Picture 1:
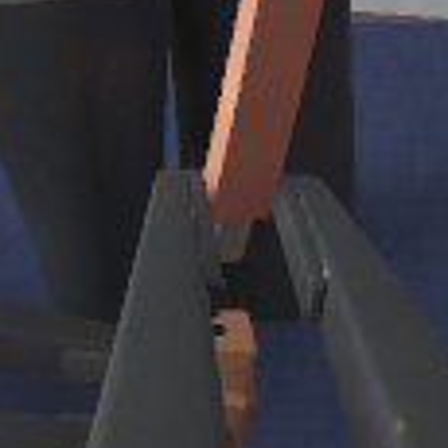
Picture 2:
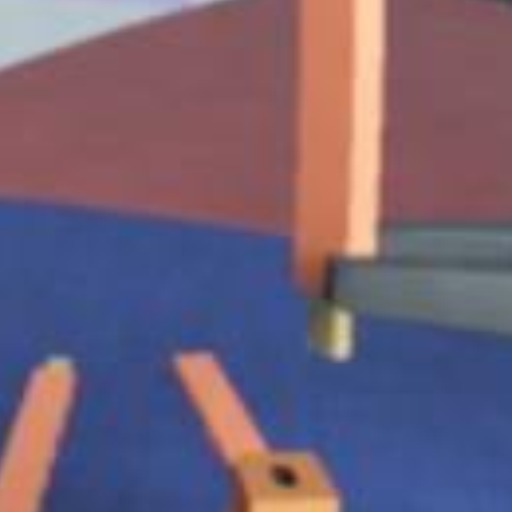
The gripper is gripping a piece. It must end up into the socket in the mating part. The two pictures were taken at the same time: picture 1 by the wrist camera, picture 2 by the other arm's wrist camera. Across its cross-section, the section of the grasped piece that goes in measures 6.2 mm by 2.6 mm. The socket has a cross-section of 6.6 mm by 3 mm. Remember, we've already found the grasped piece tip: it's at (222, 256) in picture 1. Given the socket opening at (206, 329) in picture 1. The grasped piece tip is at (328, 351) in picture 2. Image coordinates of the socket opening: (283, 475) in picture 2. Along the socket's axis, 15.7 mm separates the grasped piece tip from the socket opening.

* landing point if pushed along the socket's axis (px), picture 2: (317, 476)
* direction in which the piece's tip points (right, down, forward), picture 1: [-0.13, 0.87, 0.48]
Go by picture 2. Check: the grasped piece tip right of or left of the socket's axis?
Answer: right
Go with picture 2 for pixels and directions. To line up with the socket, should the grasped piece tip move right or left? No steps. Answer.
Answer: left
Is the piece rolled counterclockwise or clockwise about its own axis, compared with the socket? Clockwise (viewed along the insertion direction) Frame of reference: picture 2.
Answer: counterclockwise
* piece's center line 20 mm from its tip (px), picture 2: (336, 177)
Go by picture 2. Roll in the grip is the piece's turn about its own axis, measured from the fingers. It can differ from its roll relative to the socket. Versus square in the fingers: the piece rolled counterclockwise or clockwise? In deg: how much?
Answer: 24° counterclockwise
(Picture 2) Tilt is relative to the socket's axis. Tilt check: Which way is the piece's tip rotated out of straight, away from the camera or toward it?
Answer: The tip is rotated 4° toward the camera.
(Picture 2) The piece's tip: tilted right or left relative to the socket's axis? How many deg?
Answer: 1° right
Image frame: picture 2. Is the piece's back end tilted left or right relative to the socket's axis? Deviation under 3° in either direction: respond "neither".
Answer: neither
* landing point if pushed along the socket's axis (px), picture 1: (207, 345)
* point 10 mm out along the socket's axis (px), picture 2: (289, 397)
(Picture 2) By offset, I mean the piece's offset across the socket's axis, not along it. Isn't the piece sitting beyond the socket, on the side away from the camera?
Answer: Yes
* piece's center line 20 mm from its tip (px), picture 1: (254, 126)
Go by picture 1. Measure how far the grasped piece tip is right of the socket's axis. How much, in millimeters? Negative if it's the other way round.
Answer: 0.6
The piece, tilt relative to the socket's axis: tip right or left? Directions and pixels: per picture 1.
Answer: left
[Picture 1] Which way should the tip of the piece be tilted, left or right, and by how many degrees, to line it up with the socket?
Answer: Right, 4 degrees
